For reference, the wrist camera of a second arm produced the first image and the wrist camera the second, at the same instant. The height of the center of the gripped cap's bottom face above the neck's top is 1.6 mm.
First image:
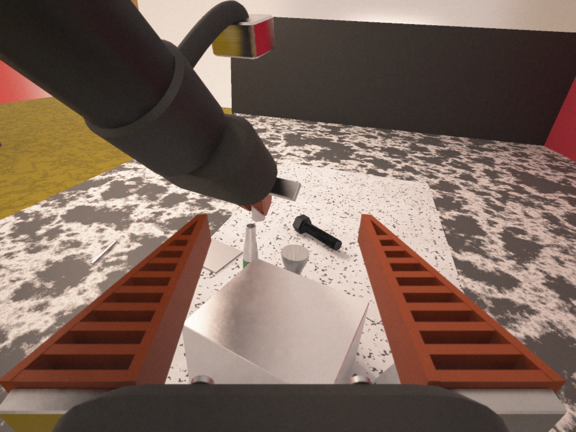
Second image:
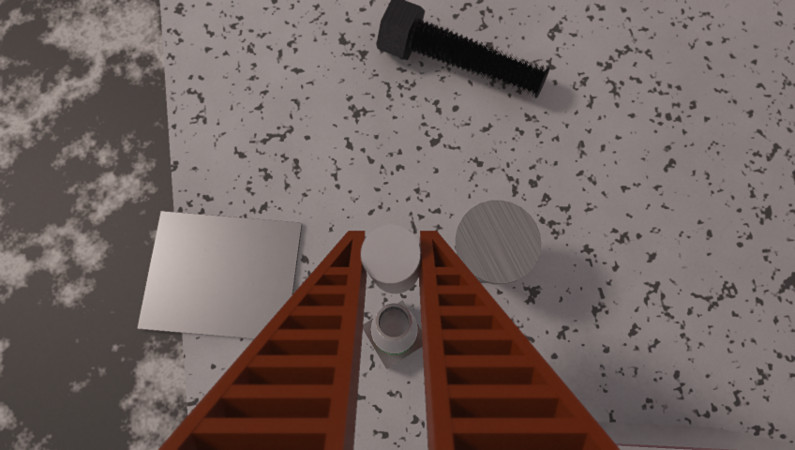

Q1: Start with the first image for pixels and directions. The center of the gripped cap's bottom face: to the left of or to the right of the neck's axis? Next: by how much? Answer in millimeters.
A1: 8 mm right
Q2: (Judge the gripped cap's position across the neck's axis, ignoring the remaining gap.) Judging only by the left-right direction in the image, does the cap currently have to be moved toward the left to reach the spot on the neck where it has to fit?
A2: Yes
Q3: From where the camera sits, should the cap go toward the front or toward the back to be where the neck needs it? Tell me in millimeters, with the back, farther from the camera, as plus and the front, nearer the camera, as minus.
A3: -13 mm
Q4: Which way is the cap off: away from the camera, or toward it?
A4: away
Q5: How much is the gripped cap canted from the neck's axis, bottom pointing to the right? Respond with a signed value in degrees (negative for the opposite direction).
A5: 2.8
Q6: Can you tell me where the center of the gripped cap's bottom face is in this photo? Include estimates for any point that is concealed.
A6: [258, 218]
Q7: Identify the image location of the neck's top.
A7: [250, 225]
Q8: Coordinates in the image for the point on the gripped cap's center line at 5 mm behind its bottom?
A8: [258, 214]
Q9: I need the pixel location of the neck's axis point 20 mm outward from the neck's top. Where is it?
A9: [250, 208]
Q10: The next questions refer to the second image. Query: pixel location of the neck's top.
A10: [393, 321]
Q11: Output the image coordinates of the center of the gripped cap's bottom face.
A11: [395, 269]
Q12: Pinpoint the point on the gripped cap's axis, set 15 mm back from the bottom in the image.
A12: [393, 262]
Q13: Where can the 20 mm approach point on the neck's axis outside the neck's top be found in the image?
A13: [393, 315]
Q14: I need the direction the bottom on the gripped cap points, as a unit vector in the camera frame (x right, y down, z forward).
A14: [0.04, 0.21, 0.98]
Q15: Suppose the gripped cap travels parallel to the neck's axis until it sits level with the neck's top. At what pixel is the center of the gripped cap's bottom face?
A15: [395, 270]
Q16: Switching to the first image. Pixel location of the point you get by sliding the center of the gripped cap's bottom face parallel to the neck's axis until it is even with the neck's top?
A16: [258, 219]
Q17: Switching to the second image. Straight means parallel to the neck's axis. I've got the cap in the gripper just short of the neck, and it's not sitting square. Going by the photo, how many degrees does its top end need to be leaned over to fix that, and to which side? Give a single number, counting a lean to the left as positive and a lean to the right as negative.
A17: -2.1°
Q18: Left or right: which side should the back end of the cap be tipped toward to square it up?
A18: Right
